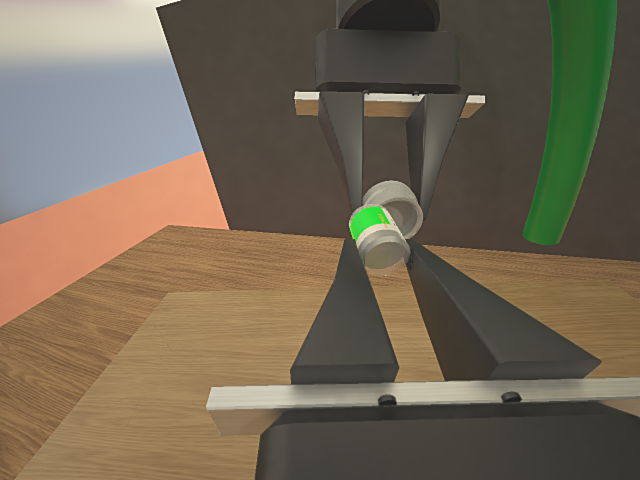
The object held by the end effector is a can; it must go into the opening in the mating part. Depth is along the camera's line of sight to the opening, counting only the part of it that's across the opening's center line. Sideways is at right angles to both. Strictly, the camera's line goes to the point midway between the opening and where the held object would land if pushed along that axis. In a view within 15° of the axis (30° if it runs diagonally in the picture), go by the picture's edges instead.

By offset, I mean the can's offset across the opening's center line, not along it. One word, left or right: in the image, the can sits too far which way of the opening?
left
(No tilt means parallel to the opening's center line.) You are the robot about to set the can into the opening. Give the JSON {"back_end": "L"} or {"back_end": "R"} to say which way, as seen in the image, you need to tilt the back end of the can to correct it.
{"back_end": "L"}
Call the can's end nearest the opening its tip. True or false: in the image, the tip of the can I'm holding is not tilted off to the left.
False
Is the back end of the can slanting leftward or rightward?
It slants rightward.
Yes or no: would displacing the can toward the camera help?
No
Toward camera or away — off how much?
9.1 mm toward the camera.
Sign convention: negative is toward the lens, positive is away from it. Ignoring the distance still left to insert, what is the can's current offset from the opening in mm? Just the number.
-9.1
